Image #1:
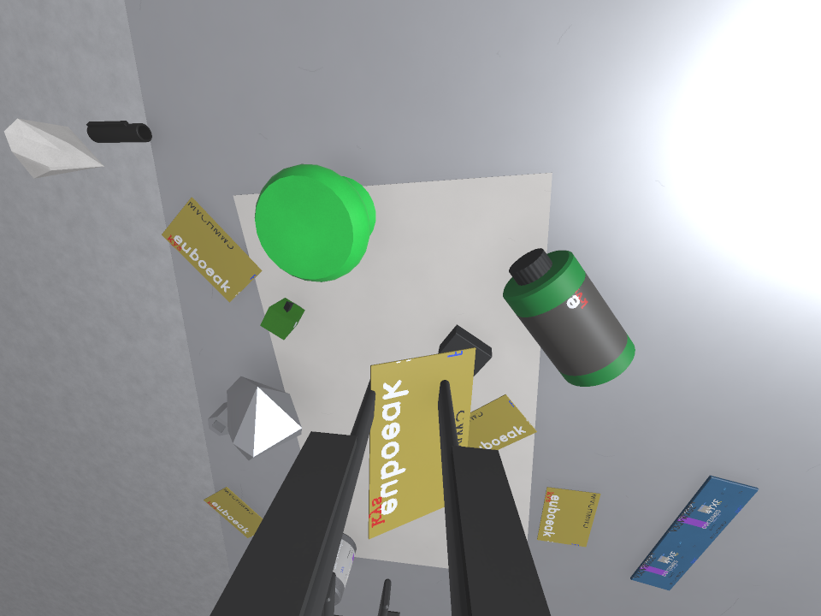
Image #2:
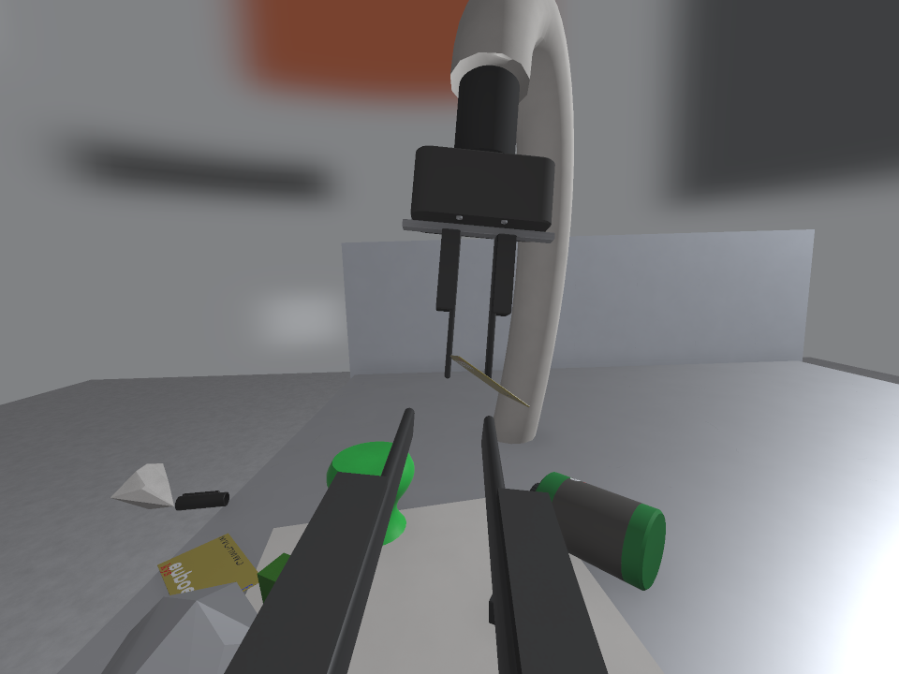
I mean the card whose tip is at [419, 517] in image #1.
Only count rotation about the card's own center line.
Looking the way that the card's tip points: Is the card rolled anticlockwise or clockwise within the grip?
Anticlockwise
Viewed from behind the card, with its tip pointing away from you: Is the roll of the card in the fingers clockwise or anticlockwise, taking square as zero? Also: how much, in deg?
30.9 degrees anticlockwise
